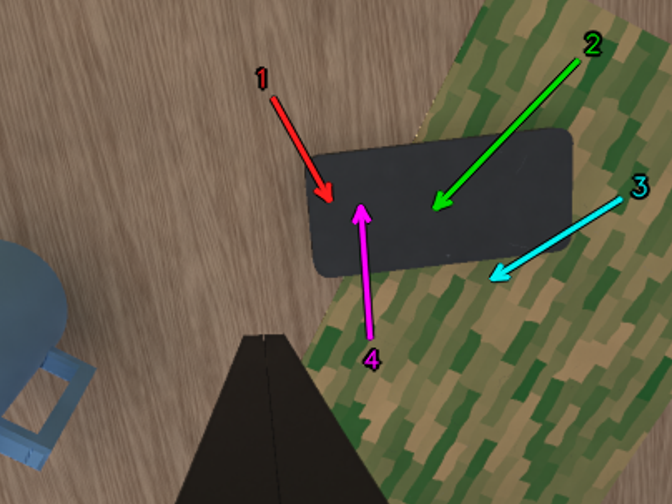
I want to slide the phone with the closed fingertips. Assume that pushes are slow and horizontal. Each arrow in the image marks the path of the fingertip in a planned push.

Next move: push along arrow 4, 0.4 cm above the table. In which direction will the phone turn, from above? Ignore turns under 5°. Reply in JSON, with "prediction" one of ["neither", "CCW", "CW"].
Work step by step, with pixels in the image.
The push goes from (370, 337) to (360, 207).
In the image, it goes mostly up.
The center of mass is at (438, 203).
The push's line passes left of the center of mass.
Pushing up, left of the center of mass, turns it clockwise.
Answer: {"prediction": "CW"}
